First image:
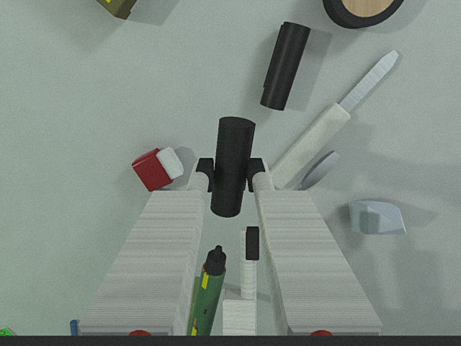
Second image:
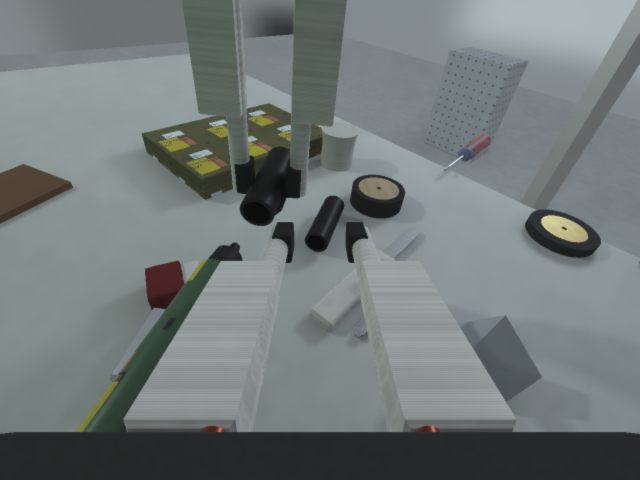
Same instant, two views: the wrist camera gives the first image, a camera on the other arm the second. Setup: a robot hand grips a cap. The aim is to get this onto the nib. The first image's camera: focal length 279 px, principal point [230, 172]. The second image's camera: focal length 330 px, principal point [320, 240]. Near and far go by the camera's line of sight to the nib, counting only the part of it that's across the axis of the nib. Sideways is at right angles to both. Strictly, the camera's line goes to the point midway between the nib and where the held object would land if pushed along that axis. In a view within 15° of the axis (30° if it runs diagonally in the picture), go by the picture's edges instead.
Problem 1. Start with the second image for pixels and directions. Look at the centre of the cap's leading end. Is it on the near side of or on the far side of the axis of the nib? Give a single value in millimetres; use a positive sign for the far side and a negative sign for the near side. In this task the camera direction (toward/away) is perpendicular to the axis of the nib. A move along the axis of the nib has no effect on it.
2
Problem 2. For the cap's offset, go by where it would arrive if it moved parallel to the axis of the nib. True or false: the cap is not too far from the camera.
False
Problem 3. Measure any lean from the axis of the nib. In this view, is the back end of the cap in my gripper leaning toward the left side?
Yes
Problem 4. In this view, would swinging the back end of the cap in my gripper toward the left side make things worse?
Yes
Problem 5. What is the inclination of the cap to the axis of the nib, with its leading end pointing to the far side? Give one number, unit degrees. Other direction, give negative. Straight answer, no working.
1
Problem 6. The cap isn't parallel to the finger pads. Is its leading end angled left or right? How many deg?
7 deg left
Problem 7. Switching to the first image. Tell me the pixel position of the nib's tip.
[219, 247]
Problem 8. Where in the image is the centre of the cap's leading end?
[225, 208]
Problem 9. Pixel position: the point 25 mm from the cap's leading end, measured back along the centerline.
[230, 172]
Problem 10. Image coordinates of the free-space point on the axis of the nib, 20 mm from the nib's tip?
[224, 221]
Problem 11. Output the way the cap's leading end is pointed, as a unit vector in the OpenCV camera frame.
[-0.12, 0.88, 0.45]
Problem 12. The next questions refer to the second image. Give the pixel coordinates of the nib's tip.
[235, 245]
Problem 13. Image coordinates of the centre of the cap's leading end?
[256, 213]
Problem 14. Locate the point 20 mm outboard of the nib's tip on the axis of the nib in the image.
[252, 220]
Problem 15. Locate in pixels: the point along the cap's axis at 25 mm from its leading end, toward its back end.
[269, 186]
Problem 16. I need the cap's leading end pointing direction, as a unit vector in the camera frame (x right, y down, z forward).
[-0.15, 0.68, -0.72]
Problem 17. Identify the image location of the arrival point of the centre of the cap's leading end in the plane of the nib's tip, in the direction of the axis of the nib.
[233, 247]
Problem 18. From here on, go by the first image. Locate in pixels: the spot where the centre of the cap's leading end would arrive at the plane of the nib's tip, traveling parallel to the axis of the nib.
[217, 245]
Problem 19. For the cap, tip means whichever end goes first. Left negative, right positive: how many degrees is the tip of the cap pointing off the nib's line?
4°
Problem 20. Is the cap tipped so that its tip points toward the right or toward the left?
Its tip points toward the right.
